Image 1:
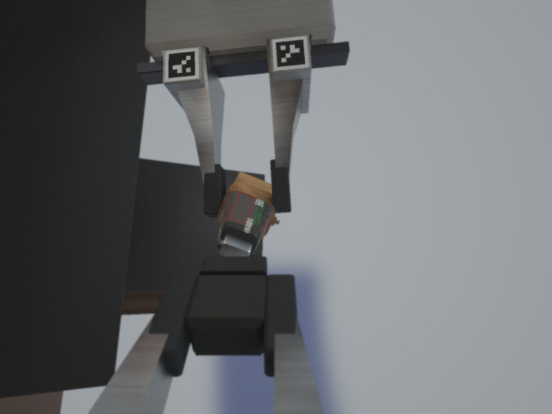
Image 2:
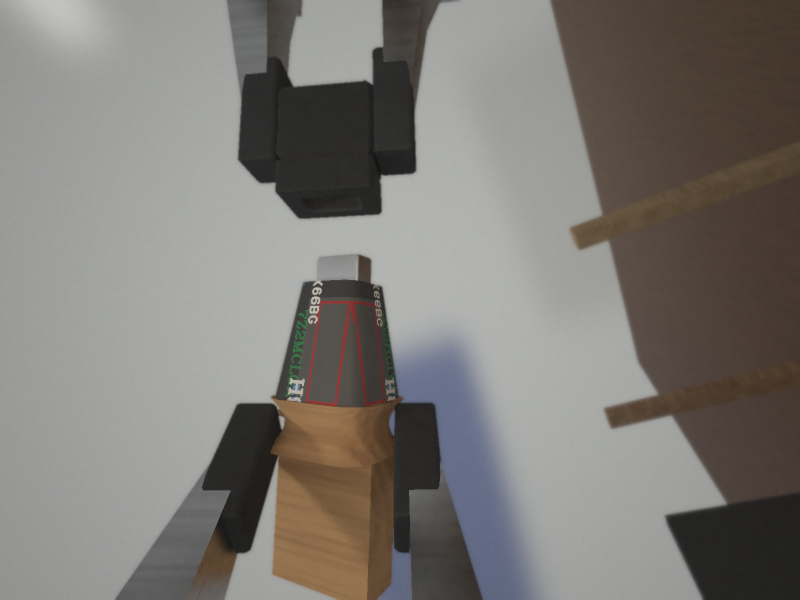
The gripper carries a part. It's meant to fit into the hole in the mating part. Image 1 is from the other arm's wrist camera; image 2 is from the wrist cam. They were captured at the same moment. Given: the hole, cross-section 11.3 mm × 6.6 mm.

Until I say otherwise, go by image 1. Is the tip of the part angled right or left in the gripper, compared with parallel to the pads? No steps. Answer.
left
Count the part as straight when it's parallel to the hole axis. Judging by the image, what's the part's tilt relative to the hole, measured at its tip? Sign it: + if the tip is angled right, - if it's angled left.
-4°
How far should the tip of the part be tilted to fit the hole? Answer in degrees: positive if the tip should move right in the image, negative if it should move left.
+4°
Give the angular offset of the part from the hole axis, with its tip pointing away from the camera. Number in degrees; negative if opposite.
-5
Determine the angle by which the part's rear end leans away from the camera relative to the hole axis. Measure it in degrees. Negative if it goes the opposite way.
5
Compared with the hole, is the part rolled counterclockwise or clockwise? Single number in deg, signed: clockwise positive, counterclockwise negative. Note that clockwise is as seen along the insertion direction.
-22
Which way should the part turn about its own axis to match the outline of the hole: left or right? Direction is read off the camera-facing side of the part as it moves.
left
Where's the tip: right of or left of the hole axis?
left
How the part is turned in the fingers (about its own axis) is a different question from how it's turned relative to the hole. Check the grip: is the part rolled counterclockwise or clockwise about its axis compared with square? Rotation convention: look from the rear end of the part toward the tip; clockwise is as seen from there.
counterclockwise
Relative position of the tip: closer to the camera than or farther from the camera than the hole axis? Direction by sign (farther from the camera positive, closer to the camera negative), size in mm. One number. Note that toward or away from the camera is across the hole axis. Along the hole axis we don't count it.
2.0
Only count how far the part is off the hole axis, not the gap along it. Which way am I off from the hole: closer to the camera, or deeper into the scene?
Deeper into the scene.
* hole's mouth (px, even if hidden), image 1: (237, 272)
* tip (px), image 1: (234, 253)
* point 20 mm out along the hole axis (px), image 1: (243, 234)
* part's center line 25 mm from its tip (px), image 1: (245, 219)
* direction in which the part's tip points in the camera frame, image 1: [-0.06, 0.45, -0.89]
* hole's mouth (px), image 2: (331, 204)
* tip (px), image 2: (344, 257)
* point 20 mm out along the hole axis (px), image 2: (330, 299)
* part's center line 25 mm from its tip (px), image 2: (339, 381)
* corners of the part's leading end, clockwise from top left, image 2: (317, 256), (357, 253), (372, 258), (332, 261)
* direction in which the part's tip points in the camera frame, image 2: [0.03, -1.00, 0.09]
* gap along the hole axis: 11.1 mm
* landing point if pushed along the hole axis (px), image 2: (344, 206)
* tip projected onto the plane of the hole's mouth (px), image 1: (230, 276)
